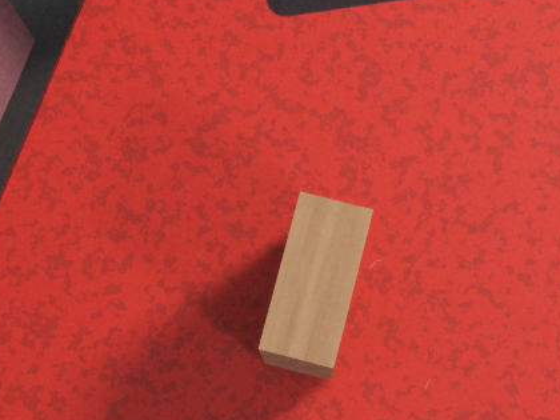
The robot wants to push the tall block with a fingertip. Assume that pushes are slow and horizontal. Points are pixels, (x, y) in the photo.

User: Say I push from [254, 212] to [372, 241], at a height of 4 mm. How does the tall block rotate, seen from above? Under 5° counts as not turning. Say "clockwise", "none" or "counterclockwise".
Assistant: clockwise
